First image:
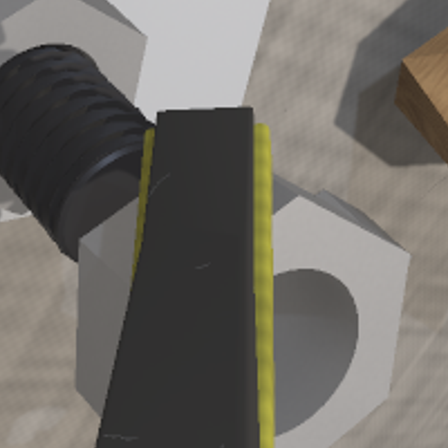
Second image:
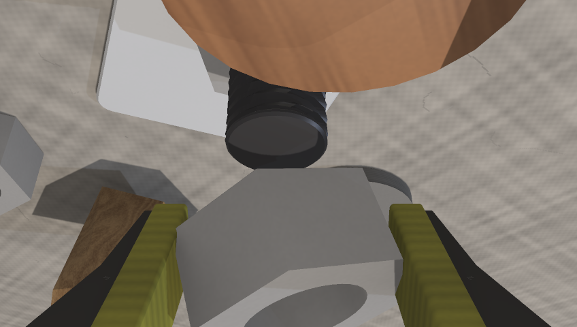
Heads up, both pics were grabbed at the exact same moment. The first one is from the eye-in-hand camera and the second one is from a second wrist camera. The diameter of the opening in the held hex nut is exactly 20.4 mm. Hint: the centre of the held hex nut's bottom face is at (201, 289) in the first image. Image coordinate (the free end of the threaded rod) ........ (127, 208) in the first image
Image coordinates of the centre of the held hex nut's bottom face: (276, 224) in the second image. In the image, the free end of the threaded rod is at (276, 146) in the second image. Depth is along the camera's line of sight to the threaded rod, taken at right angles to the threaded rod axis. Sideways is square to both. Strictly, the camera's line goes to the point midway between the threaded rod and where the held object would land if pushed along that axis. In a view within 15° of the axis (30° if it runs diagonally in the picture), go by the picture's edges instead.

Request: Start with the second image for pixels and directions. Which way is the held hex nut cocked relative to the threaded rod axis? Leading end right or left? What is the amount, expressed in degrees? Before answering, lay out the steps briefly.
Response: Leading end at (276, 224)
10 mm back along its center line: (292, 275)
If it were straight, that would be at (275, 278)
The difference has a component of 17.5 px right
At about 6.15 px/mm, that's 17.5 / 6.15 = 2.8 mm
Its tail end leans asin(2.8 / 10) = 16° that way, so its leading end points left
Answer: left, 16°
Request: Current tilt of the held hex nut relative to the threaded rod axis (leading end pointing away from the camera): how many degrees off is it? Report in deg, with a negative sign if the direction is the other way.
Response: +1
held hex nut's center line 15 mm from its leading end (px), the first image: (271, 347)
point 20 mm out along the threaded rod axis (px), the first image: (217, 308)
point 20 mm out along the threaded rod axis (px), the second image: (275, 241)
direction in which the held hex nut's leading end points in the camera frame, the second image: [-0.28, -0.79, 0.55]
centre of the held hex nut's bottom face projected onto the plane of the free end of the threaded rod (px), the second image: (277, 146)
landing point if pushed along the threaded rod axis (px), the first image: (128, 208)
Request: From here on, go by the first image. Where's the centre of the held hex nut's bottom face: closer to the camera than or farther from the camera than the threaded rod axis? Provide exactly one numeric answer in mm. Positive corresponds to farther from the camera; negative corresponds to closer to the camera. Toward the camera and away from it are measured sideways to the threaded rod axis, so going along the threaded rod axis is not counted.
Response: -0.1
